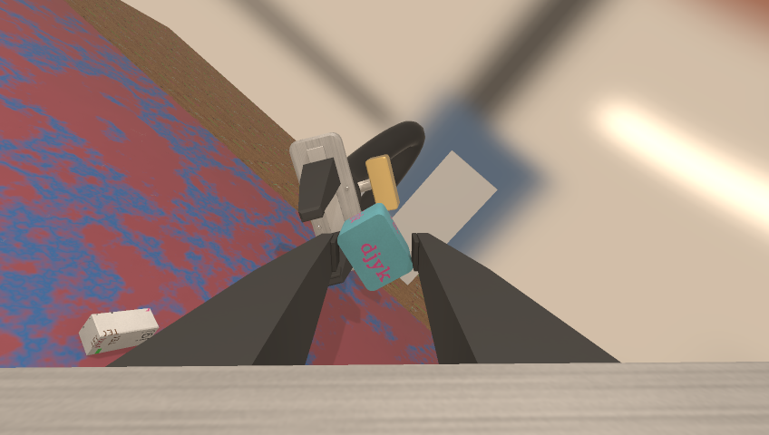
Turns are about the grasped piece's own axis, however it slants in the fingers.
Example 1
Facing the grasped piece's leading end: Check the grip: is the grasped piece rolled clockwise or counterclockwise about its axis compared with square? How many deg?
clockwise, 30°

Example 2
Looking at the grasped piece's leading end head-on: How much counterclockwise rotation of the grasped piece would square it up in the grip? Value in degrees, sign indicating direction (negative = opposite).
30

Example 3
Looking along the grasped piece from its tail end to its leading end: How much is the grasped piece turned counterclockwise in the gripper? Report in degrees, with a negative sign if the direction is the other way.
30

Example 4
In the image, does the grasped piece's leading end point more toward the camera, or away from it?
away

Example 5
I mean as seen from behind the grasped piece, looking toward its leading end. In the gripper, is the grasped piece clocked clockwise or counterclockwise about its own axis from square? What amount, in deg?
counterclockwise, 30°
